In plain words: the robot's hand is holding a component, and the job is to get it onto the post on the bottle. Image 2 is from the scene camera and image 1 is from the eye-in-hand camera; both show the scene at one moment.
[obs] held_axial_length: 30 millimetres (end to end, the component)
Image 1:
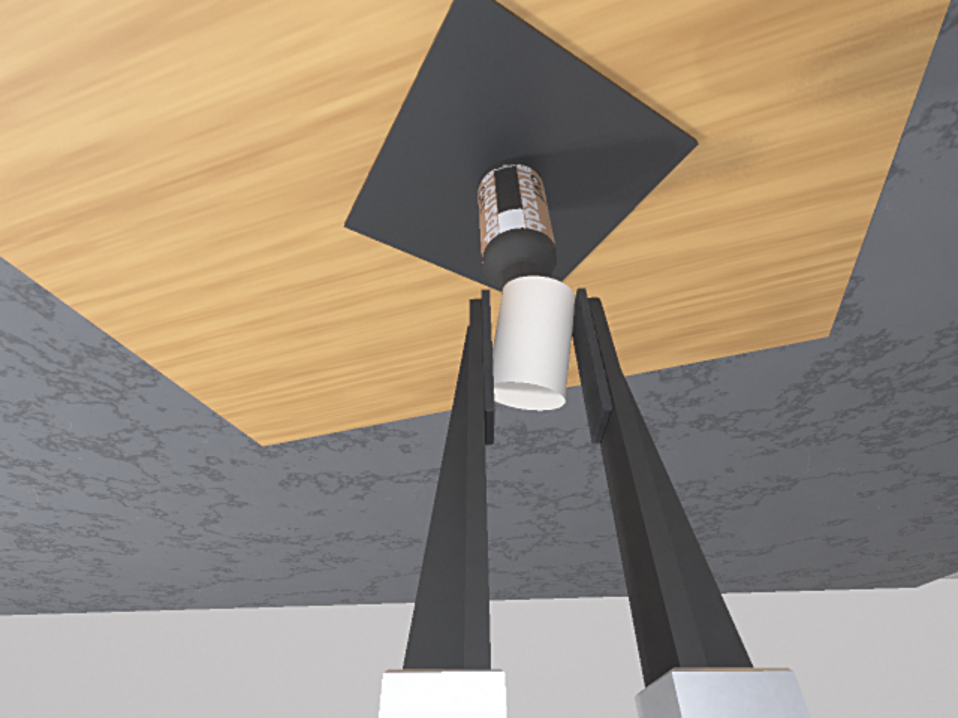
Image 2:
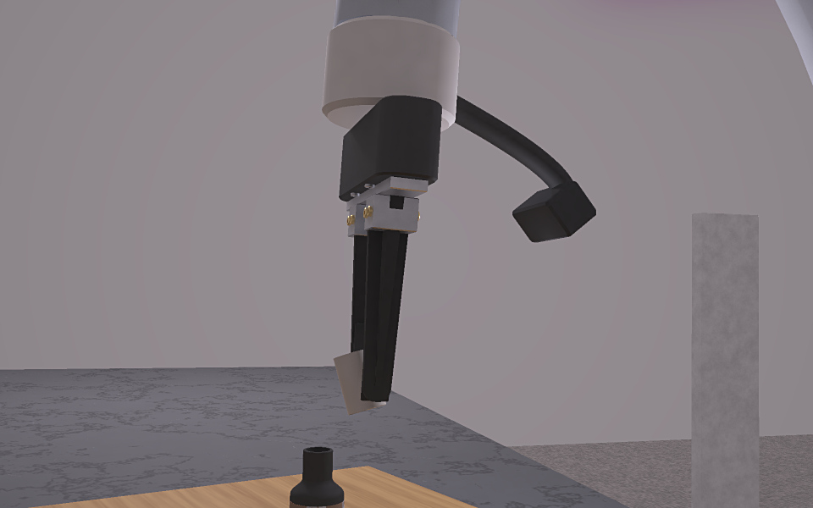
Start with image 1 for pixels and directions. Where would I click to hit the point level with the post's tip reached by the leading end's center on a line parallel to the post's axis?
[531, 249]
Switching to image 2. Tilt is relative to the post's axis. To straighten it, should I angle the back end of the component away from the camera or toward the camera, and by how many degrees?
Toward the camera, 9 degrees
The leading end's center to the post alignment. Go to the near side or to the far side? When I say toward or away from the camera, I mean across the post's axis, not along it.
near side
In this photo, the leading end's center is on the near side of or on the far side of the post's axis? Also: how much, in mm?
far side, 5.0 mm
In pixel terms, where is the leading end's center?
[367, 409]
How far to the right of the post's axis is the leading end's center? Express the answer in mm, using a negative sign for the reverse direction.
+24.6
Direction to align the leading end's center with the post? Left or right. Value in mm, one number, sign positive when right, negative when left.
-24.6
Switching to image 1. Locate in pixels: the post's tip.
[525, 306]
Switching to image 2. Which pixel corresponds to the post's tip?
[318, 449]
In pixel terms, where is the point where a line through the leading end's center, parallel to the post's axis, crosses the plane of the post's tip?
[366, 447]
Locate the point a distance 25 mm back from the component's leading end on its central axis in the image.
[354, 362]
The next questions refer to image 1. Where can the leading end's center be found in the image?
[538, 295]
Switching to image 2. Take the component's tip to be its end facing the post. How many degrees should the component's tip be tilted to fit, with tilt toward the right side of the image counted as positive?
-16°
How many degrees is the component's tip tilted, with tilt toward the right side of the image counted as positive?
16°
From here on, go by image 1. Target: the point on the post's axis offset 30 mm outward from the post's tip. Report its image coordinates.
[534, 379]
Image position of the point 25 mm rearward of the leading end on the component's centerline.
[527, 378]
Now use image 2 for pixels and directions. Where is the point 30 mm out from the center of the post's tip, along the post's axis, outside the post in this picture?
[319, 389]
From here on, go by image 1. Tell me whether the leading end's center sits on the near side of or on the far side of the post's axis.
near side
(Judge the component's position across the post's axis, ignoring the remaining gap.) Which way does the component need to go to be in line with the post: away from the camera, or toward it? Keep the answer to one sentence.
It needs to go away from the camera.
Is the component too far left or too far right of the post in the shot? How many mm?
Right, 4.5 mm
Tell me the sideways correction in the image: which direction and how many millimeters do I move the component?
Left, 4.5 mm
